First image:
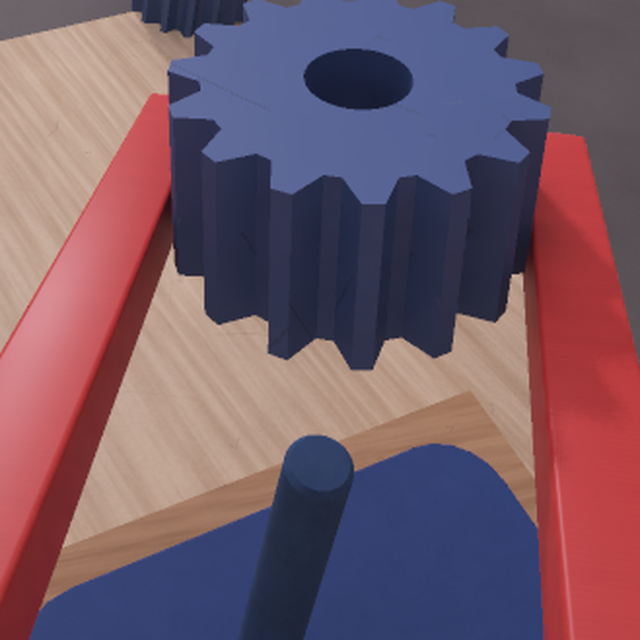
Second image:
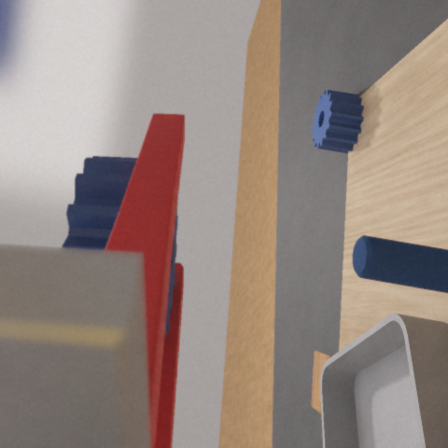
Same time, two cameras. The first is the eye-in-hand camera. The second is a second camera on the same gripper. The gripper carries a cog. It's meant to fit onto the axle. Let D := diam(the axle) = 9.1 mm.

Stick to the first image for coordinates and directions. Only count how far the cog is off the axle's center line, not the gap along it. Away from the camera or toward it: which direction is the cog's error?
Toward the camera.
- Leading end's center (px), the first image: [349, 228]
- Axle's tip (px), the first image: [320, 462]
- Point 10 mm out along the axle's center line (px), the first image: [335, 410]
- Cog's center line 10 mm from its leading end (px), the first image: [354, 152]
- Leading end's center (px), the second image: [171, 244]
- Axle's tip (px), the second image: [359, 255]
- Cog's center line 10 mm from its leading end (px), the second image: [126, 241]
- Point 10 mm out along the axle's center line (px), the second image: [313, 248]
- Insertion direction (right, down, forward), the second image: [0.99, 0.16, -0.03]
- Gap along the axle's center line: 4.04 cm
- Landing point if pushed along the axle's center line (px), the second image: [355, 276]
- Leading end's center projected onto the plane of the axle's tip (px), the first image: [286, 470]

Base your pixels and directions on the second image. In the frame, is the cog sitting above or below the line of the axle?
Below
